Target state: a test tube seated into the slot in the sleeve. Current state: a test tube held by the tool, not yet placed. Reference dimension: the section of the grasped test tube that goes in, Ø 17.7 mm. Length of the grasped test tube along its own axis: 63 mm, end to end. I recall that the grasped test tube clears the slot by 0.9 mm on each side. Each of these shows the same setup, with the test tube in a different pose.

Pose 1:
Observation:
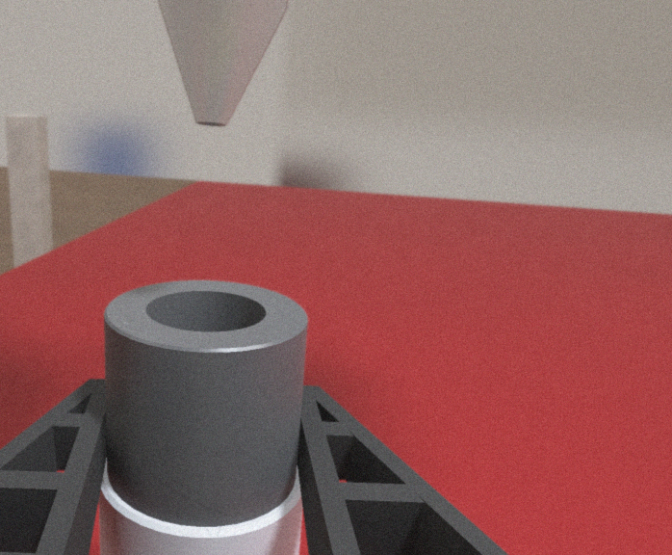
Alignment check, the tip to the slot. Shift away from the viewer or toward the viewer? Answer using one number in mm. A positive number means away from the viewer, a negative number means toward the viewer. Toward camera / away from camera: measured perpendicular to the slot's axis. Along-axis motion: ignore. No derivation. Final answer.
4.5
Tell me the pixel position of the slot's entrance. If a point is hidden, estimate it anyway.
x=205, y=309

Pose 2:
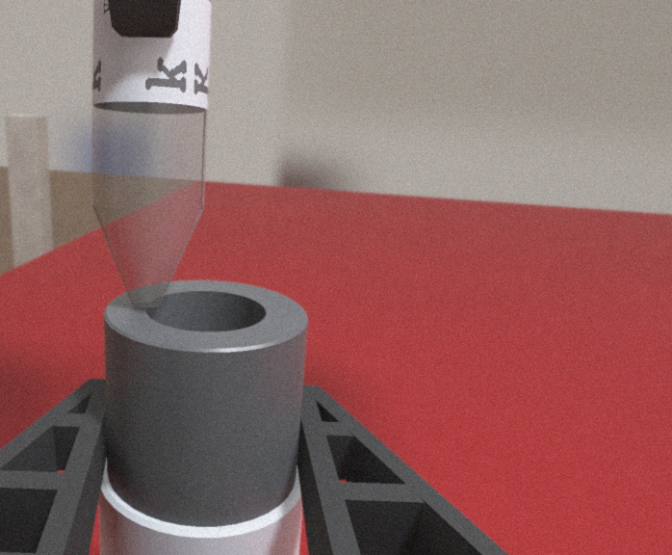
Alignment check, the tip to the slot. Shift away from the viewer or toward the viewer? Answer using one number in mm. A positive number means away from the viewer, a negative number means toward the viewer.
-0.5
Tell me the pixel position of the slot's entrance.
x=205, y=309

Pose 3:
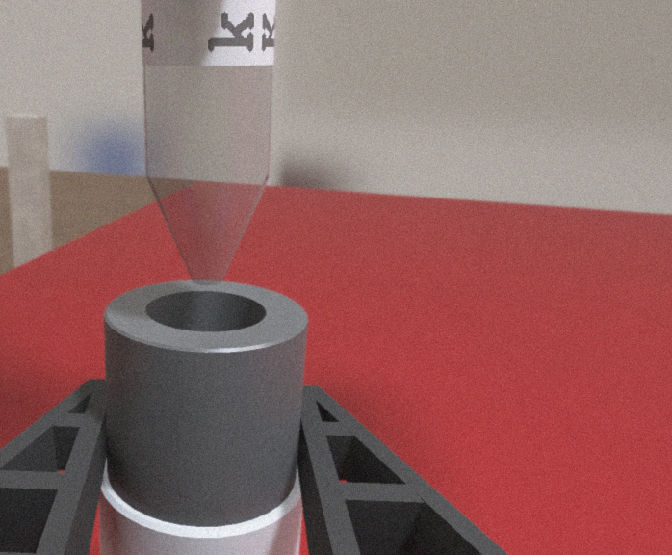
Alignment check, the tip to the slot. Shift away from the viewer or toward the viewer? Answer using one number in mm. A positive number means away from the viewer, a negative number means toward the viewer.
5.5
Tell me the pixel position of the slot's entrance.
x=205, y=309

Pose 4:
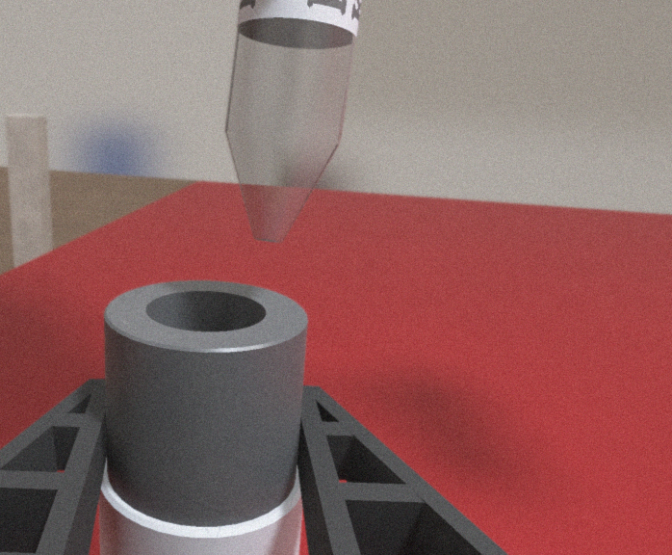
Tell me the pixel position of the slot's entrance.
x=205, y=309

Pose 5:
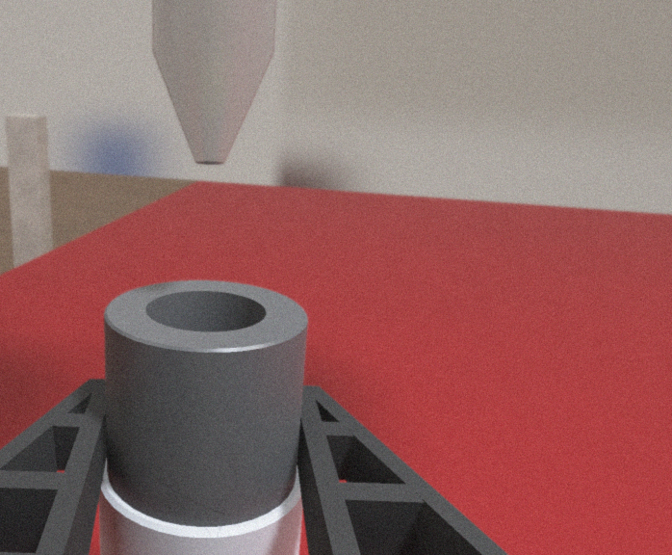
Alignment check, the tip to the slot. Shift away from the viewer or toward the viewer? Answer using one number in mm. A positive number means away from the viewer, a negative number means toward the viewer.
0.0
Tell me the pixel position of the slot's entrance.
x=205, y=309

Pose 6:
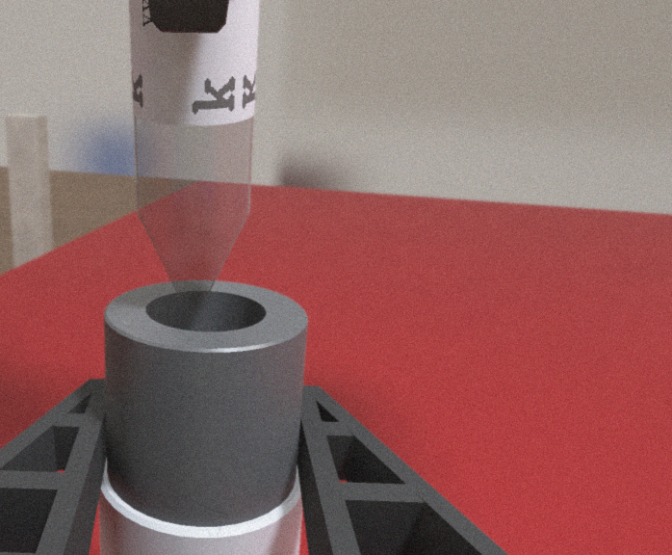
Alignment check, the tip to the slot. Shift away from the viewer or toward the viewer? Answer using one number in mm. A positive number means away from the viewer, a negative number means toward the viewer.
-4.0
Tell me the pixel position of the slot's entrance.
x=205, y=309
